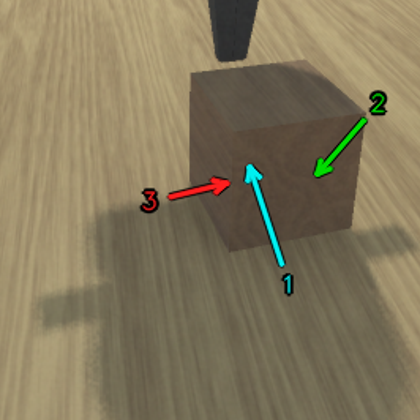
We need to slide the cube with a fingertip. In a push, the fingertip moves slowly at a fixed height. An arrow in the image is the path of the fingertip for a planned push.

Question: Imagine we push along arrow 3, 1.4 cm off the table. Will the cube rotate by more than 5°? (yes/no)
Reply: no
